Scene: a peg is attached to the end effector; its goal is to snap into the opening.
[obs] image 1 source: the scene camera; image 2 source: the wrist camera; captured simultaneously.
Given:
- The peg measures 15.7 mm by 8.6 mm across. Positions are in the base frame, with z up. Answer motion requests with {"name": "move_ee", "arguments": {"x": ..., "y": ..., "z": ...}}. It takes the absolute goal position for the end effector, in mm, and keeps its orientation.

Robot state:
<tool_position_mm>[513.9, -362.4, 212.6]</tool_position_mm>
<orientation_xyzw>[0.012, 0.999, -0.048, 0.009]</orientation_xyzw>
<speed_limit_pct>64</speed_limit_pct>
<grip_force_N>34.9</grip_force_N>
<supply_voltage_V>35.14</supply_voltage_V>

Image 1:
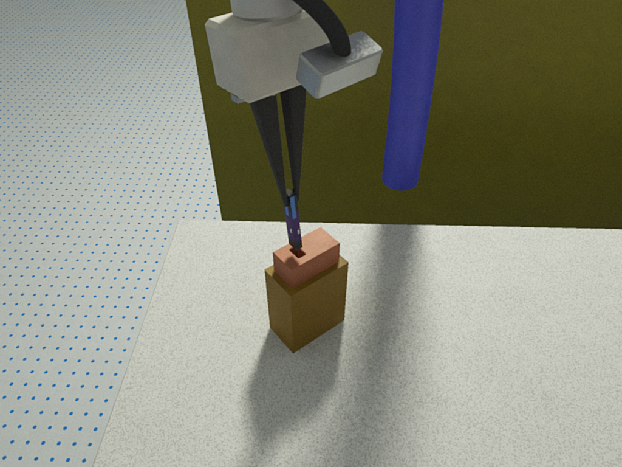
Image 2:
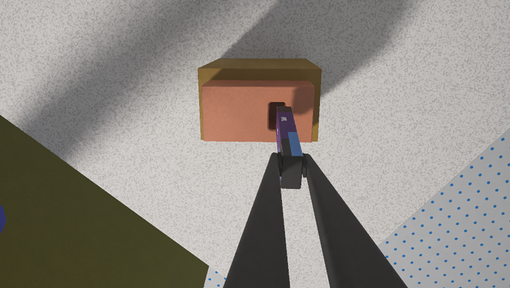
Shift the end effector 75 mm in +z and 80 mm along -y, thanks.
{"name": "move_ee", "arguments": {"x": 513.9, "y": -442.4, "z": 287.6}}
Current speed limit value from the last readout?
64%
